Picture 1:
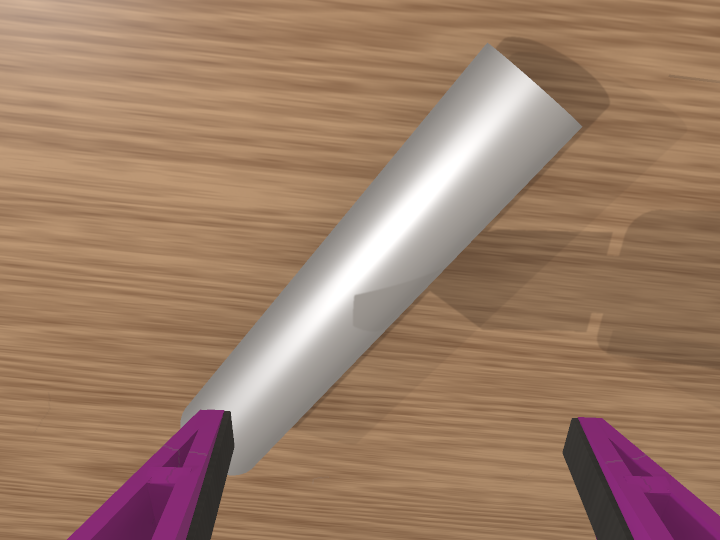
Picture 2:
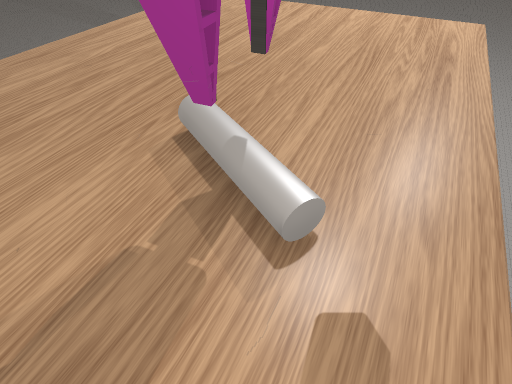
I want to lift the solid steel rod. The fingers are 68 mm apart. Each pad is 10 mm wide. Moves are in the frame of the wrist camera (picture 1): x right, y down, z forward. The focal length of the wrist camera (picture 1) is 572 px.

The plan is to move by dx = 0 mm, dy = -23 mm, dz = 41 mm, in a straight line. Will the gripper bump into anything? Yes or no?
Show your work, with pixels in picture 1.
Path of the gripper's tip: (400, 431) to (390, 306)
Height above the table: 82 mm to 35 mm
Nothing is in the way.
Answer: No

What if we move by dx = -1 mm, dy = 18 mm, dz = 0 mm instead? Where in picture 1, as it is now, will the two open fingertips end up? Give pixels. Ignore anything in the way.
(230, 517) and (563, 523)

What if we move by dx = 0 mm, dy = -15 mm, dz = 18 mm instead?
(250, 342) and (538, 348)
